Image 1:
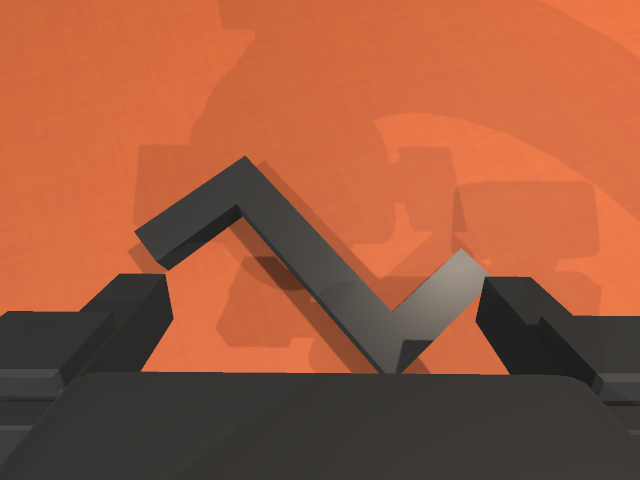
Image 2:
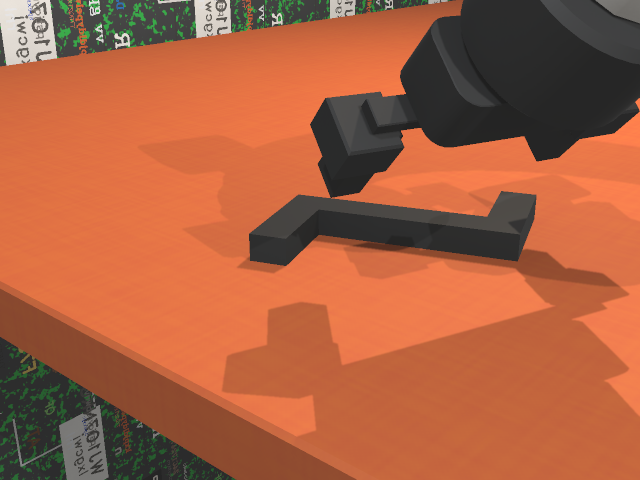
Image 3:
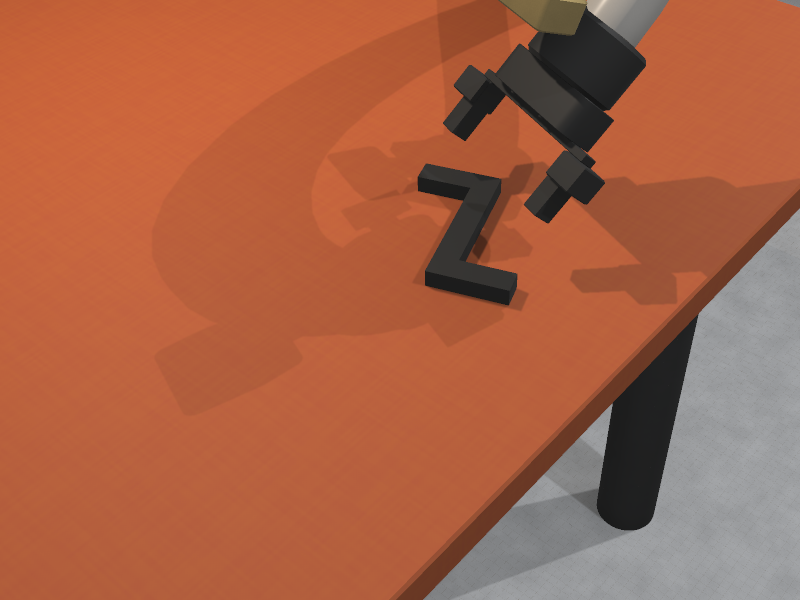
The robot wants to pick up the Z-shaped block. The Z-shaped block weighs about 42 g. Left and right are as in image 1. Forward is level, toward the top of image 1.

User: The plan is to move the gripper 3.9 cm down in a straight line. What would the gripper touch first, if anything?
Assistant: The Z-shaped block
